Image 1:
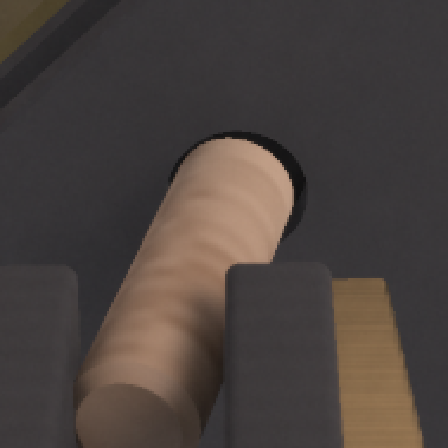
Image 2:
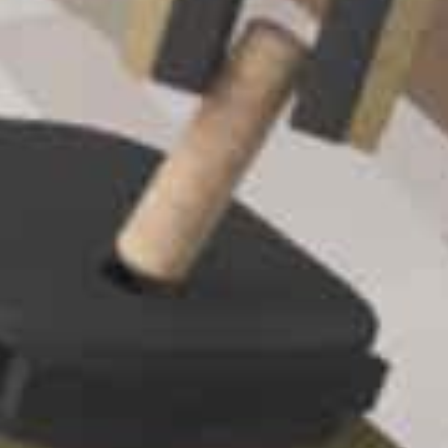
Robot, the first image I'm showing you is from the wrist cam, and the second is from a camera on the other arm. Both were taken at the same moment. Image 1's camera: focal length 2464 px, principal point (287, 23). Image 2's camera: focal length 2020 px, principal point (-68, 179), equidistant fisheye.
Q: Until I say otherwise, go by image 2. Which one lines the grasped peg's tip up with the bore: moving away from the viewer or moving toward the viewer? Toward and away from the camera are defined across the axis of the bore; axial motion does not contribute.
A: away
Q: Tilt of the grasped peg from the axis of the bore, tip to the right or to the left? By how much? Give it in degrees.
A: left, 12°
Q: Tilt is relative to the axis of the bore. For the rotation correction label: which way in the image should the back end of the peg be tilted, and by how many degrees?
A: Left, 12°
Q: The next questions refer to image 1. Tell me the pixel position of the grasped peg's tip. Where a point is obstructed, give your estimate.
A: (237, 184)
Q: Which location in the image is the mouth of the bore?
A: (237, 194)
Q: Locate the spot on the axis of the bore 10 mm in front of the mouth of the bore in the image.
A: (237, 259)
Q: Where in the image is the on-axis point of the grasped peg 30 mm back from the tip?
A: (135, 415)
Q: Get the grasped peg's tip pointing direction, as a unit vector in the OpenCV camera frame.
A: [0.19, -0.42, 0.89]
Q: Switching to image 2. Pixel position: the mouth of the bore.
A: (143, 279)
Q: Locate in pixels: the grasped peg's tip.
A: (146, 265)
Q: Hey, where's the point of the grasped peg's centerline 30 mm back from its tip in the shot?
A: (278, 45)
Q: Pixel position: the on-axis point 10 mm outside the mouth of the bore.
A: (168, 202)
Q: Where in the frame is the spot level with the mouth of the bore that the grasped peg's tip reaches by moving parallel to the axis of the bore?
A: (140, 285)
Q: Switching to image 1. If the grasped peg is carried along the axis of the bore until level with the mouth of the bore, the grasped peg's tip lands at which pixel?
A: (237, 169)
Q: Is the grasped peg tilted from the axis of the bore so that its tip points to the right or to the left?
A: right
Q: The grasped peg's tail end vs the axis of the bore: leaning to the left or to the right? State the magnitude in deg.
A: left, 12°
